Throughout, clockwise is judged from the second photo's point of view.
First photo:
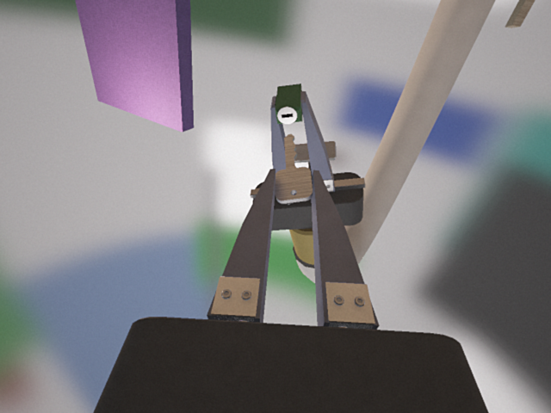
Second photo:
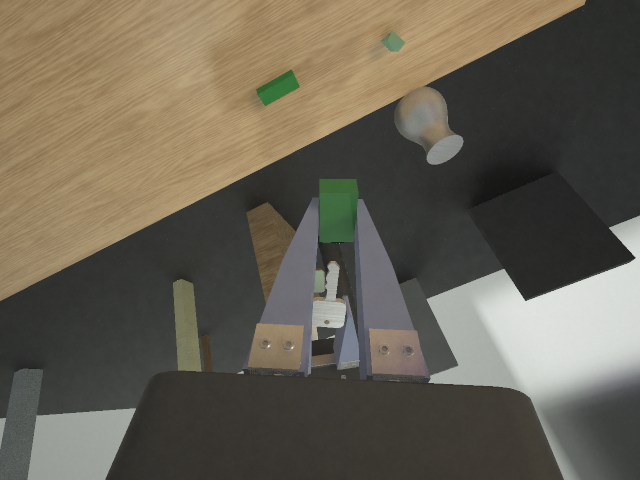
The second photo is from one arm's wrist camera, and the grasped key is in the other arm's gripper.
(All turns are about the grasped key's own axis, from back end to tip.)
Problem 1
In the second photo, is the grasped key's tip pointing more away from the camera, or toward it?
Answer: toward
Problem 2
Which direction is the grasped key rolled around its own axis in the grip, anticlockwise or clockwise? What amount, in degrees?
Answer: clockwise, 12°
